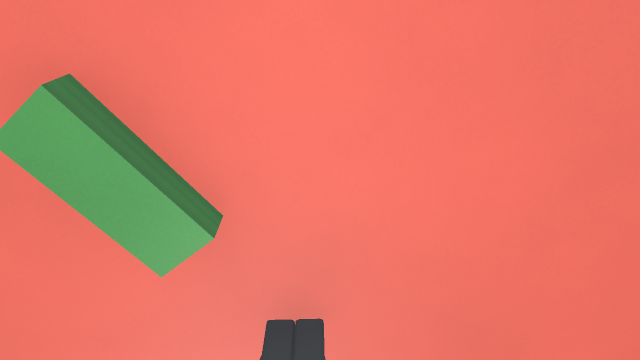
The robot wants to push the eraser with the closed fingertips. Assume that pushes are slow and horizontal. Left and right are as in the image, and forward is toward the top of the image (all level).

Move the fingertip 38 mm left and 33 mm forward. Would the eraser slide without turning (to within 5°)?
No.
